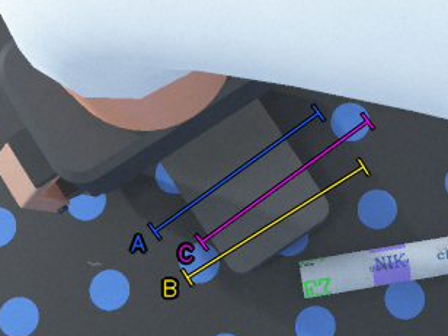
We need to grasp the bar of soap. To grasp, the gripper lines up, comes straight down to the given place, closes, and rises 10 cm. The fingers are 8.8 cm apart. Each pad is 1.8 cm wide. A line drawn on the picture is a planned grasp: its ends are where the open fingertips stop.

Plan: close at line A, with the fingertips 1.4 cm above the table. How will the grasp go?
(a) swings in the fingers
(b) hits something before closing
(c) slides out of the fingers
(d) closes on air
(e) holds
e
